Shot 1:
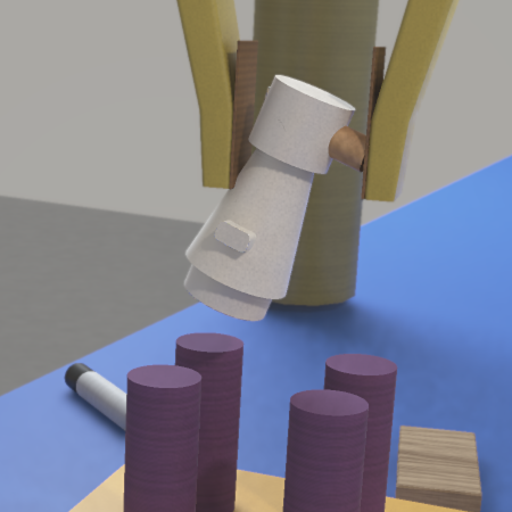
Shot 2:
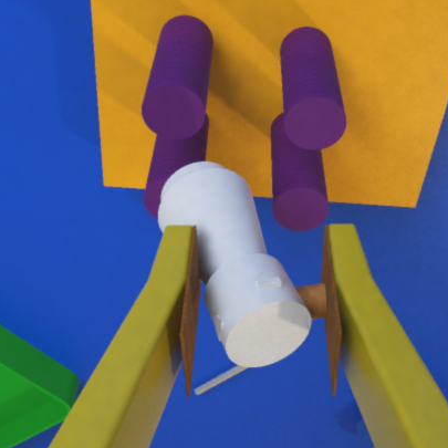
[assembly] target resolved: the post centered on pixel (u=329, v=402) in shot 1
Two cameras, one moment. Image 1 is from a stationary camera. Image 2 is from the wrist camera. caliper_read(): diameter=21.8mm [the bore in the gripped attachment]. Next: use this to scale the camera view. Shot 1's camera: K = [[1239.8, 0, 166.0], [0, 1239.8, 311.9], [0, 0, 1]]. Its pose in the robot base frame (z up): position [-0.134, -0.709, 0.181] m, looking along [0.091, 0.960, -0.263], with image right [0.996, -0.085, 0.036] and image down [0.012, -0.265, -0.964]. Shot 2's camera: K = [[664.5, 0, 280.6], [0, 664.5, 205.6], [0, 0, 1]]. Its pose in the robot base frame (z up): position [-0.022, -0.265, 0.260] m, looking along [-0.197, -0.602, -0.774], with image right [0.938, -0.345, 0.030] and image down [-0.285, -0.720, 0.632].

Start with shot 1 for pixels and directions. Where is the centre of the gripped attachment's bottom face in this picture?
(223,300)
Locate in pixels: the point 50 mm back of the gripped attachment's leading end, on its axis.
(296,134)
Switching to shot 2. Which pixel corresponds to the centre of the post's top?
(301,210)
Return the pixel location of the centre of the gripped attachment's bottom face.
(198,193)
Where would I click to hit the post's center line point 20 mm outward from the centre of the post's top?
(304,248)
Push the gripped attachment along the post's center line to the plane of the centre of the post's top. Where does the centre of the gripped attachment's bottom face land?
(201,160)
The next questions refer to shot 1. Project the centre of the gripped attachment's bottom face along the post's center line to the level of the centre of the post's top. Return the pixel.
(220,362)
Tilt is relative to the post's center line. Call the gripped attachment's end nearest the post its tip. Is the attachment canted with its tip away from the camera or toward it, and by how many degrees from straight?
Tip away from the camera, 3°
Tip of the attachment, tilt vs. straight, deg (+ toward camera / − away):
-3°
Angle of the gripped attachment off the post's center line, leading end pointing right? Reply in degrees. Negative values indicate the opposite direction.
-20
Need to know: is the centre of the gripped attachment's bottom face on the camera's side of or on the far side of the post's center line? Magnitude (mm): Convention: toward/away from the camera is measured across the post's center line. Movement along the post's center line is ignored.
far side, 27.8 mm
